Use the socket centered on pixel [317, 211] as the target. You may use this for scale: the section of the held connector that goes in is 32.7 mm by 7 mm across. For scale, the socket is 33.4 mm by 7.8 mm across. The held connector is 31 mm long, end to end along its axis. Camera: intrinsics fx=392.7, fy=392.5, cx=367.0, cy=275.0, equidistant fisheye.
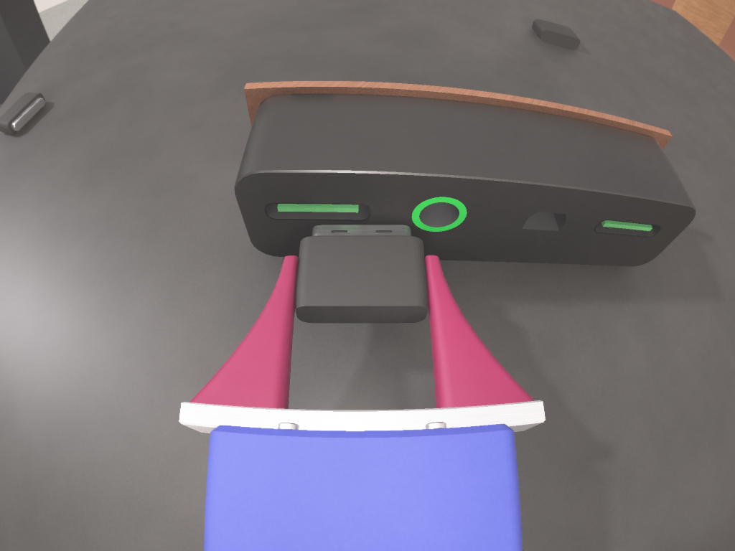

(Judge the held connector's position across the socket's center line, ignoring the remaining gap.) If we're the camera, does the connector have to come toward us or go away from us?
toward us
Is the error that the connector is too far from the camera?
Yes
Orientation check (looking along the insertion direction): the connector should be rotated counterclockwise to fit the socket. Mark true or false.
False
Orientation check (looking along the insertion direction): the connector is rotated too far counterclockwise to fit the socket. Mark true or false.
True
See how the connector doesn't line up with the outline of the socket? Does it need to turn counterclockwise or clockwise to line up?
clockwise
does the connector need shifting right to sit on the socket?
no
